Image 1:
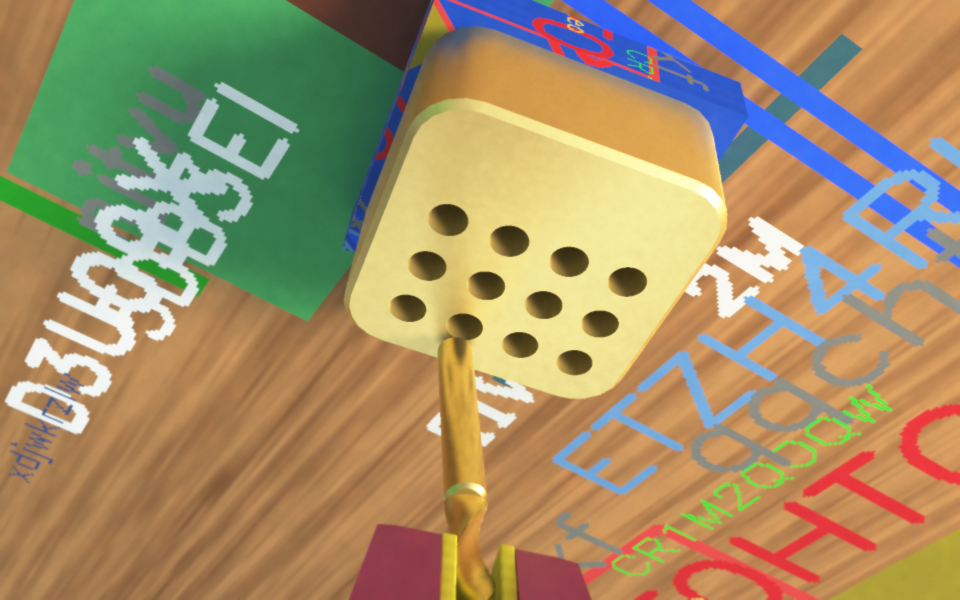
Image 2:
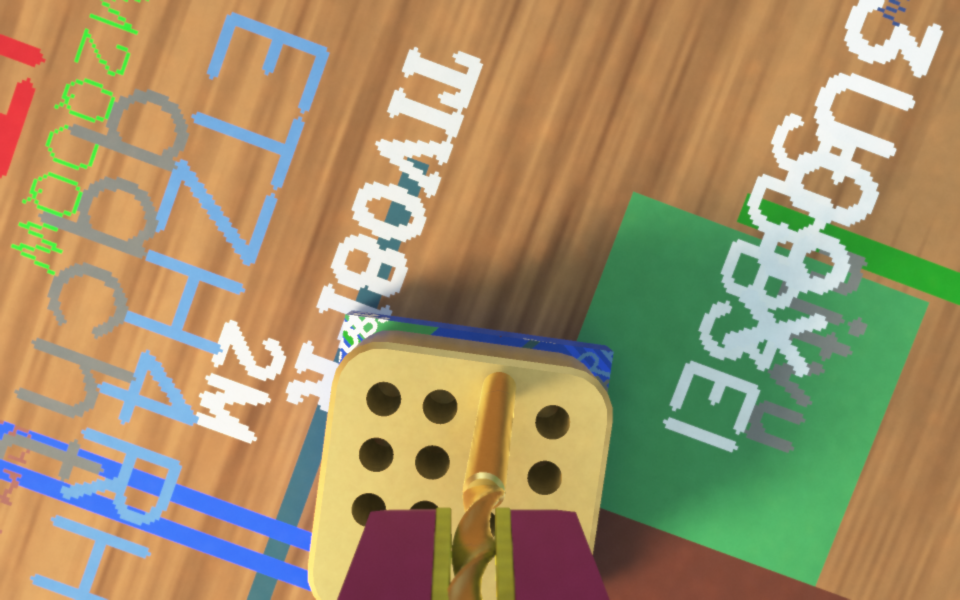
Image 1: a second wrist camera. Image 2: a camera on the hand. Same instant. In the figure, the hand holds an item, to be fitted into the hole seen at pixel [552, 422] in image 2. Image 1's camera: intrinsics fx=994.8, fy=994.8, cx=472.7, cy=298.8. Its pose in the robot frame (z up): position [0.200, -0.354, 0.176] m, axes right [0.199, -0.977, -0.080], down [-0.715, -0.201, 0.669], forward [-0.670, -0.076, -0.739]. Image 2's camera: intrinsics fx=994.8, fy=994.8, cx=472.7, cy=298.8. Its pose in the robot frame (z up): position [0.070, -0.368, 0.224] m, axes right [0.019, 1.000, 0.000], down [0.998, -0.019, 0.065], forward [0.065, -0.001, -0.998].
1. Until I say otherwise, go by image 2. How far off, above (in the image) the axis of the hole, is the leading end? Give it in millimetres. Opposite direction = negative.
6
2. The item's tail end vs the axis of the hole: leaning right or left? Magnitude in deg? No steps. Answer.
Left, 4.7 degrees
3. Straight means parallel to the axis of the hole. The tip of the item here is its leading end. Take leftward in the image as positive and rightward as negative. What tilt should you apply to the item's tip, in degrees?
4.7°
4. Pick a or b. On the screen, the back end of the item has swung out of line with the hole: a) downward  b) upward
a
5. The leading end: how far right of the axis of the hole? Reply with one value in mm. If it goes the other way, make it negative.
-8
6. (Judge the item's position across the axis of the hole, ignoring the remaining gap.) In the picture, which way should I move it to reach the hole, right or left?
right
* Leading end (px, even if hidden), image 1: [454, 350]
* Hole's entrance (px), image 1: [407, 308]
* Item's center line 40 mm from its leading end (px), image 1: [468, 535]
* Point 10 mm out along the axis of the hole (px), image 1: [398, 356]
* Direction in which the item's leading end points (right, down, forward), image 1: [-0.05, -0.49, 0.87]
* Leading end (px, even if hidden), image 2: [499, 386]
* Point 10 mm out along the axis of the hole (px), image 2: [558, 435]
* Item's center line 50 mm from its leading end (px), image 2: [473, 565]
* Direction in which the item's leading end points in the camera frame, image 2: [0.08, -0.30, 0.95]
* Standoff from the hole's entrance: 1 mm
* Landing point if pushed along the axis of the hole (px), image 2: [499, 385]
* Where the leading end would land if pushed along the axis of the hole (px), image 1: [455, 347]
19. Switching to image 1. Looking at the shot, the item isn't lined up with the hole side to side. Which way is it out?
Right
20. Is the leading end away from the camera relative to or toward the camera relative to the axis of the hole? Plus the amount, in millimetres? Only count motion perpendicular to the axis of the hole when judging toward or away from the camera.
Away, 6 mm
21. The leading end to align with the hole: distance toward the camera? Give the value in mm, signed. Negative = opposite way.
6
